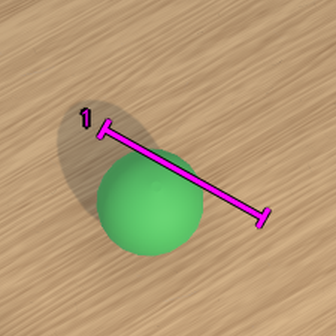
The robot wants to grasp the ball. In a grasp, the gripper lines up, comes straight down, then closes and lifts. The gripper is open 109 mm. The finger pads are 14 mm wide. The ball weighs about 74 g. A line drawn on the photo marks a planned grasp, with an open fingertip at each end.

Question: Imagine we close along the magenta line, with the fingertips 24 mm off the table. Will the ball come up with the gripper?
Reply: No.
